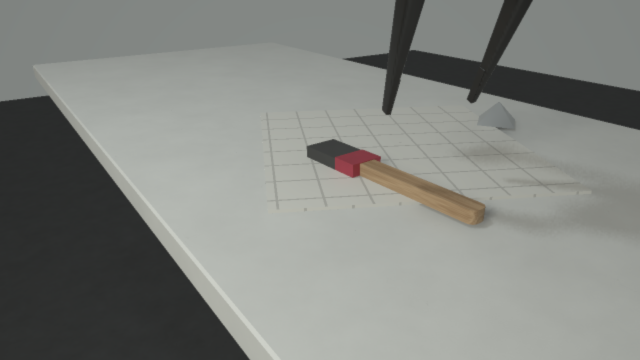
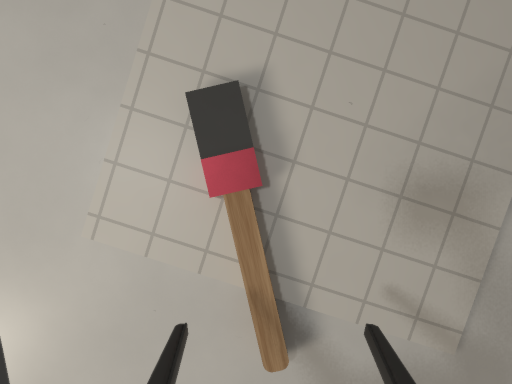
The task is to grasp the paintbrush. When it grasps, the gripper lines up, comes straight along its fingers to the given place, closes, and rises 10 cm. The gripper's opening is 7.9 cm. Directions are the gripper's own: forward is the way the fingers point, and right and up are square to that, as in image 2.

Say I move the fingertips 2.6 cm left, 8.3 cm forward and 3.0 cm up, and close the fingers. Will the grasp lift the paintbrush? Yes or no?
Yes
